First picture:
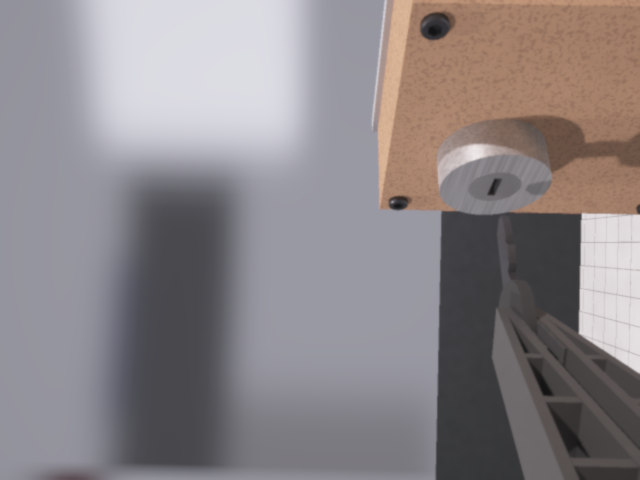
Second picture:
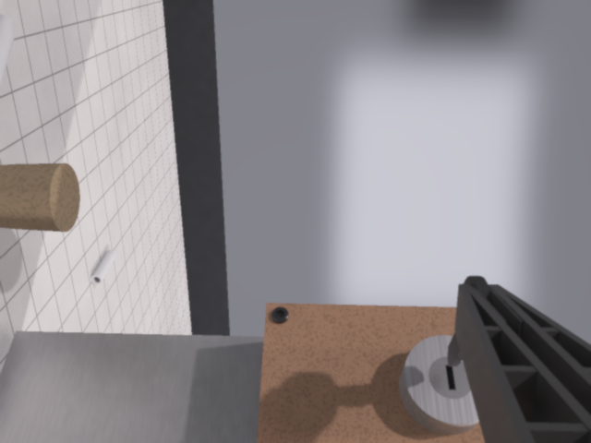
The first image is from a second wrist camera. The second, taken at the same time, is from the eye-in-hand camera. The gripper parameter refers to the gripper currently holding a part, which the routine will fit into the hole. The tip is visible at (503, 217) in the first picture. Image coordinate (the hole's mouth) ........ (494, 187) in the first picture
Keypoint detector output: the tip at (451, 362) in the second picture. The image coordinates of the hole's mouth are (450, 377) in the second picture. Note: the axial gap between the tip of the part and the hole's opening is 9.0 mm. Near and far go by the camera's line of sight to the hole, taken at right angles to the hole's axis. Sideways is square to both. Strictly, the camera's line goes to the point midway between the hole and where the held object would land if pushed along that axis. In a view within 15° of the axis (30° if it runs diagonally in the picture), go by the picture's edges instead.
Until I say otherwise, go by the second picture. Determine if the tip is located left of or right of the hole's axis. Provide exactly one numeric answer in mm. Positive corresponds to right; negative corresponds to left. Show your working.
Tip at (451, 362), hole at (450, 377)
Gap along the axis ≈ 9.0 mm
Pushed straight in, it lands at (444, 373)
Its miss has a component of 6.9 px left
Scale that way ≈ 3.3 px/mm
Offset = 6.9 / 3.3 = 2.1 mm
Final answer: -2.1
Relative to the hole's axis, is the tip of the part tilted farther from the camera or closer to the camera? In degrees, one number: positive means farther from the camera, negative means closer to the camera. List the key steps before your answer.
Tip at (451, 362)
30 mm back along its center line: (475, 314)
If it were straight, that would be at (476, 318)
The difference has a component of 3.0 px farther from the camera
At about 3.16 px/mm, that's 3.0 / 3.16 = 0.9 mm
Its tail end leans asin(0.9 / 30) = 2° that way, so its tip points closer to the camera
Final answer: -2
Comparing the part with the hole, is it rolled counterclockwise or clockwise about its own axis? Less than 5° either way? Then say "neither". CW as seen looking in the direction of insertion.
neither
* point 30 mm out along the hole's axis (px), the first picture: (507, 287)
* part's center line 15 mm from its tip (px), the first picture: (509, 269)
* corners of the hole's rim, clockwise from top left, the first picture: (494, 178), (502, 178), (494, 195), (486, 195)
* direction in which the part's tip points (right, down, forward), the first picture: [0.02, -0.90, 0.43]
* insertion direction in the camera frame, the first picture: [0.03, -0.89, 0.46]
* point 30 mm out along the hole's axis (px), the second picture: (474, 337)
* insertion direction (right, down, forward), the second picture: [0.00, 0.60, 0.80]
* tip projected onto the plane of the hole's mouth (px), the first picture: (499, 189)
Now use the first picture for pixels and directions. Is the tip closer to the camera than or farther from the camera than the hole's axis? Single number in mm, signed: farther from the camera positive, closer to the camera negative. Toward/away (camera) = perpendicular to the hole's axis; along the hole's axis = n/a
+1.6
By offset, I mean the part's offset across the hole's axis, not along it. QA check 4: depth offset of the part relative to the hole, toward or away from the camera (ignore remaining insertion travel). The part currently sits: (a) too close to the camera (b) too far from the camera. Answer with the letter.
b
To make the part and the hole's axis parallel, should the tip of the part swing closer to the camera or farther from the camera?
farther
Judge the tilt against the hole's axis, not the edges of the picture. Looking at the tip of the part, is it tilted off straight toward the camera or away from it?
Toward
